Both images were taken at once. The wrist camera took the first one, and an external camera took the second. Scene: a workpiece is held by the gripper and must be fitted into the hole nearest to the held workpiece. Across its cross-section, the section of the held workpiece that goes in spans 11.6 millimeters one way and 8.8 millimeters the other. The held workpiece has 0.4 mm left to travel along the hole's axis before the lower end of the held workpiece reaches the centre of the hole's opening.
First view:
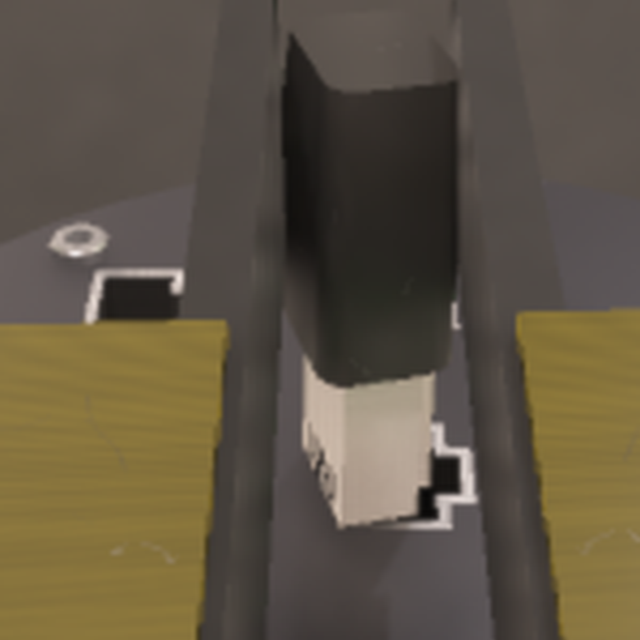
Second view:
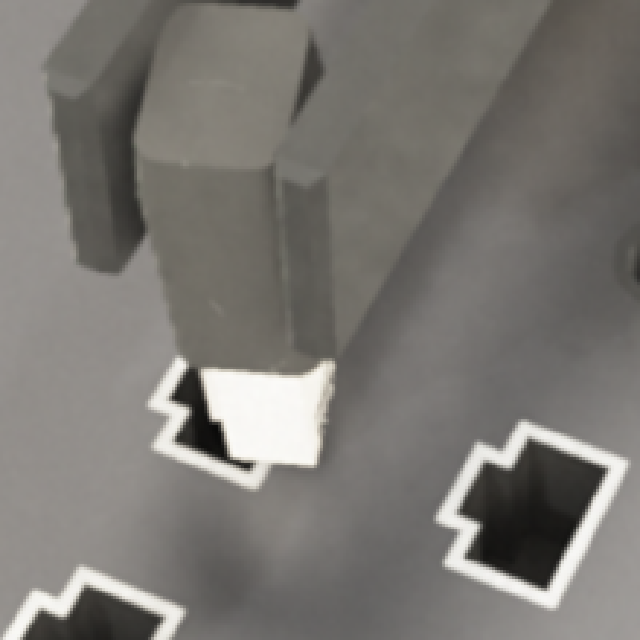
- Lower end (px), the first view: [358, 480]
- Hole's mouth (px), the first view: [394, 475]
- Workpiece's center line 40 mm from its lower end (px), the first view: [373, 58]
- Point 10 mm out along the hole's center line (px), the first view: [395, 381]
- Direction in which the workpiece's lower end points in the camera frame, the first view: [-0.03, 0.90, 0.44]
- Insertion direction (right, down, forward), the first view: [0.00, 0.89, 0.46]
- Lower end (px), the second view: [287, 399]
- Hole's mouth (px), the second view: [245, 399]
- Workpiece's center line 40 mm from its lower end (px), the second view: [224, 91]
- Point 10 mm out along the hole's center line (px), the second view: [234, 328]
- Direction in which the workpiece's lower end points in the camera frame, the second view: [0.10, 0.59, 0.80]
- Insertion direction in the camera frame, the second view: [0.06, 0.59, 0.80]
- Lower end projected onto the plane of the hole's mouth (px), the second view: [287, 402]
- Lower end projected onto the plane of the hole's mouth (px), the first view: [358, 483]

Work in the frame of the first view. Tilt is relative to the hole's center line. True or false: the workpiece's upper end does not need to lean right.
true

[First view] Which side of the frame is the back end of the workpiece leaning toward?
Right

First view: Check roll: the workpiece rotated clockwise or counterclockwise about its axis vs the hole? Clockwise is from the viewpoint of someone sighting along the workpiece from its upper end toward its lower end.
Counterclockwise

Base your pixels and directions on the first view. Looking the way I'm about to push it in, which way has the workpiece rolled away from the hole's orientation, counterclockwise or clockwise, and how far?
Counterclockwise, 16.4°.

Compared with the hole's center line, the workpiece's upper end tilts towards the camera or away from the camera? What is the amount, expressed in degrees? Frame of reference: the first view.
Away, 1.4 degrees

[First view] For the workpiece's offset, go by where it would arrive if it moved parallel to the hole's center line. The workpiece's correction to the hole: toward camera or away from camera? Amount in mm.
Away from camera, 1 mm.

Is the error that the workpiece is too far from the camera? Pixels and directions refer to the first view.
No

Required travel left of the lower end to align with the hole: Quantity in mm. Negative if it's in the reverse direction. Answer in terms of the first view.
-3

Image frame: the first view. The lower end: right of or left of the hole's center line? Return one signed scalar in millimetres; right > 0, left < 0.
-3
